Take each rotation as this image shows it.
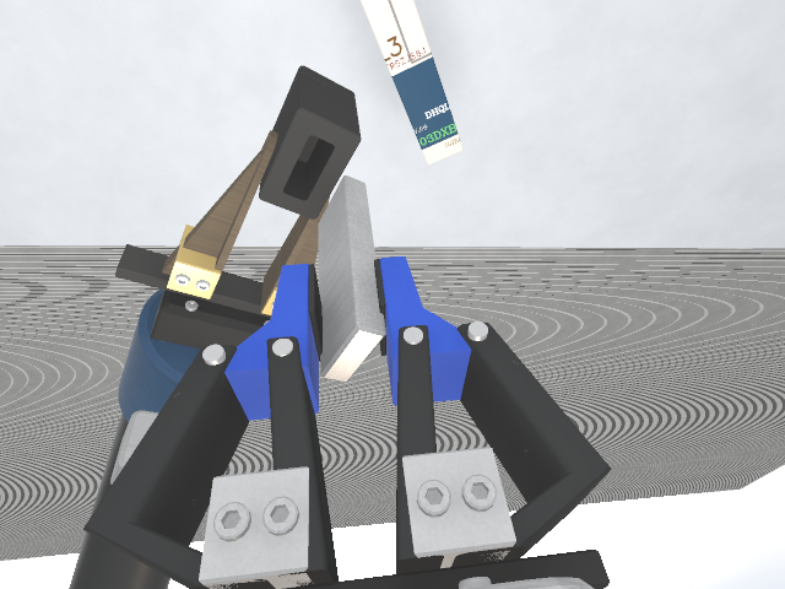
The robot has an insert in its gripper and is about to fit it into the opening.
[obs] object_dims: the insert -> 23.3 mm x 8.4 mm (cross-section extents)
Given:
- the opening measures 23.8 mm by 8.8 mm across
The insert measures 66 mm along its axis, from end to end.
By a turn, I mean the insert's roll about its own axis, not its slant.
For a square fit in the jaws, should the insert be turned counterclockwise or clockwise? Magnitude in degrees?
29 deg counterclockwise
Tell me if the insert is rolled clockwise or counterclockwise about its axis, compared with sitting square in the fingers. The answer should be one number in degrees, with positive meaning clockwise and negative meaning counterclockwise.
29
